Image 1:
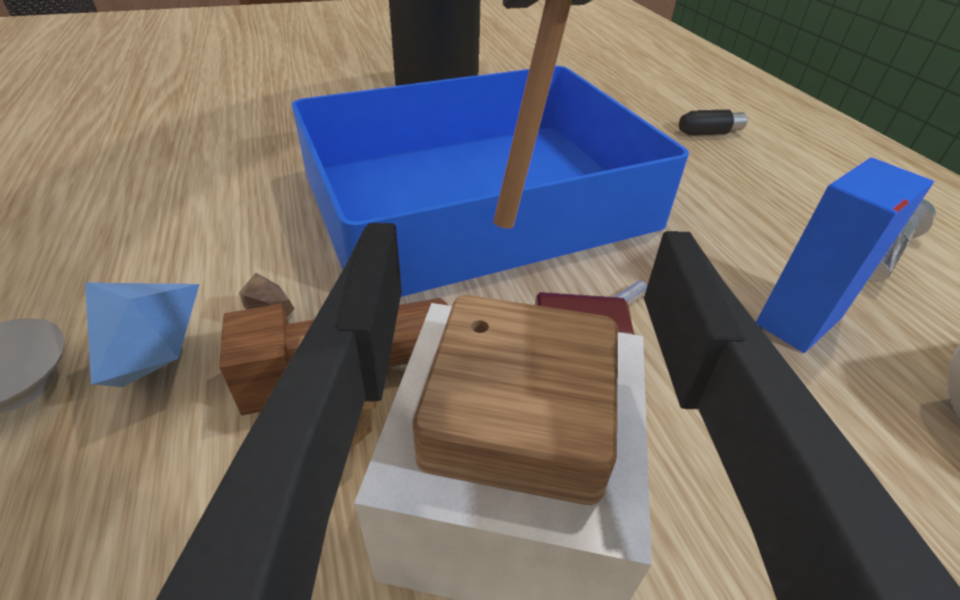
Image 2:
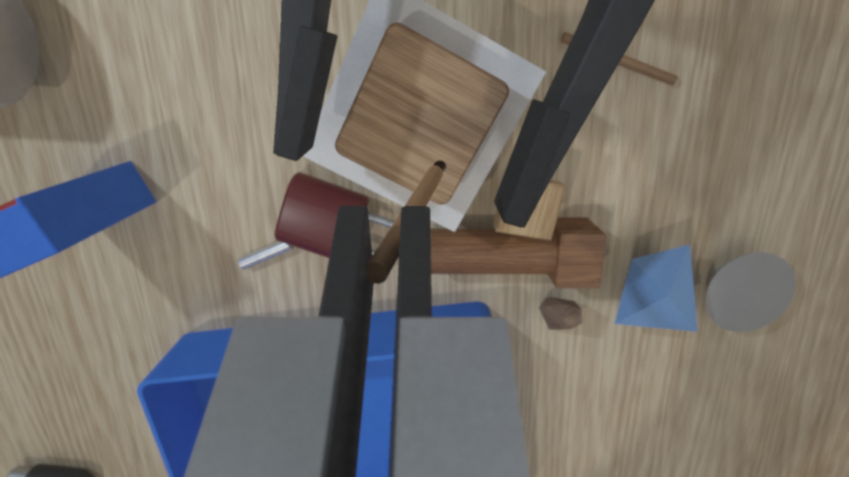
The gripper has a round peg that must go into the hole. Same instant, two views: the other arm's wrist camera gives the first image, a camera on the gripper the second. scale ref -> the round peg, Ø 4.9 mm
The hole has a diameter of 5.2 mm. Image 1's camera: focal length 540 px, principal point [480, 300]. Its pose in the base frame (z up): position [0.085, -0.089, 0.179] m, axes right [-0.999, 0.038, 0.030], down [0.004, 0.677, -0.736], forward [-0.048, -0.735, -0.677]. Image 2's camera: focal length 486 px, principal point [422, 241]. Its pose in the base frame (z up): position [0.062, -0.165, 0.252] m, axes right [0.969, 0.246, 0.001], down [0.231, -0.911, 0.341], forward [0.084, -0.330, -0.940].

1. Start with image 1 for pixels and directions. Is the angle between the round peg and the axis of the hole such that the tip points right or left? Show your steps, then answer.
Tip at [503, 223]
30 mm back along its center line: [536, 90]
If it were straight, that would be at [512, 95]
The difference has a component of 24.7 px right
At about 5.02 px/mm, that's 24.7 / 5.02 = 4.9 mm
Its back end leans asin(4.9 / 30) = 9° that way, so its tip points left
Final answer: left
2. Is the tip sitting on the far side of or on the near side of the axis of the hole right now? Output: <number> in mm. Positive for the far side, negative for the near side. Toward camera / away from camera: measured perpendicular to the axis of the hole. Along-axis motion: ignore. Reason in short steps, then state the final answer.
Tip at [503, 223], hole at [479, 326]
Gap along the axis ≈ 38.8 mm
Pushed straight in, it lands at [495, 338]
Its miss has a component of 11.3 px to the near side
Scale that way ≈ 2.54 px/mm
Offset = 11.3 / 2.54 = 4.4 mm
Final answer: -4.4
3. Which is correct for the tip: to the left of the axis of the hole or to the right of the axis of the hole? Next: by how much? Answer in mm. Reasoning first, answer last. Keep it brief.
Tip at [503, 223], hole at [479, 326]
Gap along the axis ≈ 38.8 mm
Pushed straight in, it lands at [495, 338]
Its miss has a component of 16.0 px right
Scale that way ≈ 3.52 px/mm
Offset = 16.0 / 3.52 = 4.5 mm
Final answer: 4.5 mm right
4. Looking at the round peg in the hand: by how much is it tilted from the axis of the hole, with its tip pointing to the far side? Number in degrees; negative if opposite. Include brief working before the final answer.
If it were straight, the round peg would be seen about 56° from end-on
It's seen about 67° from end-on
Its back end leans 67 - 56 = 11° to the far side, so its tip points to the near side
Final answer: -11
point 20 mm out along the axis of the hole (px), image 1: [482, 272]
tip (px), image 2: [435, 173]
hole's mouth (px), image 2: [439, 166]
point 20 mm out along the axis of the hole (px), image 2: [441, 178]
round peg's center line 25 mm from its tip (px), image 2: [416, 205]
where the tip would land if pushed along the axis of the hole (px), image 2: [432, 151]
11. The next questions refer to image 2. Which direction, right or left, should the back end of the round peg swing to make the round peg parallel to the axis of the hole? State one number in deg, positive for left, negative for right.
-13
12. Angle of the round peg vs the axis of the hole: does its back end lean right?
no
